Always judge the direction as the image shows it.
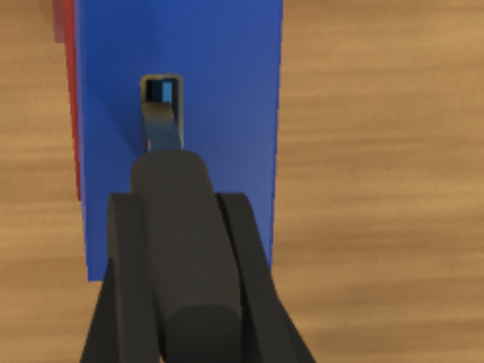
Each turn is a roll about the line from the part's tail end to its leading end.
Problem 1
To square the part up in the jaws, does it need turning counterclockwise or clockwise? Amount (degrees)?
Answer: clockwise, 3°
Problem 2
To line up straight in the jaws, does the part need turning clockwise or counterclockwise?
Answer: clockwise
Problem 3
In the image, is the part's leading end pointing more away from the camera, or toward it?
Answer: away
